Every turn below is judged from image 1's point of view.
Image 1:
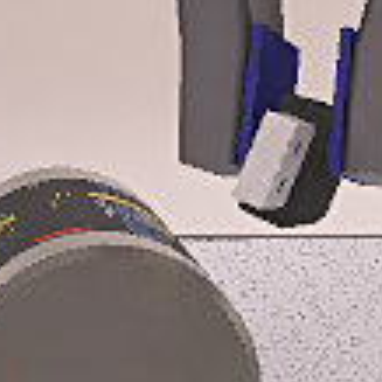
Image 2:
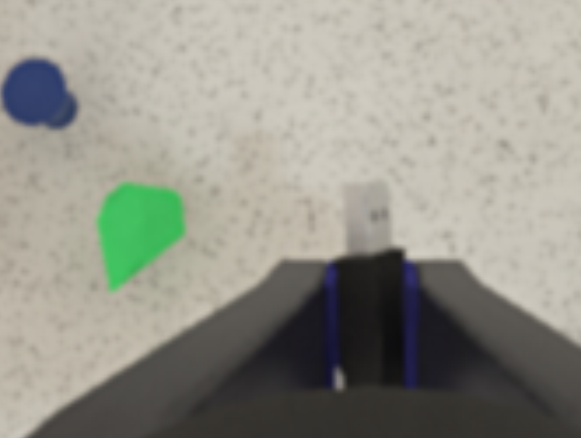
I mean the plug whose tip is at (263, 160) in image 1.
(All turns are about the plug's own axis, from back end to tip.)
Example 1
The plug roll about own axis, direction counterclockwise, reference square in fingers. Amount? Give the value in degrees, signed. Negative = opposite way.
-20
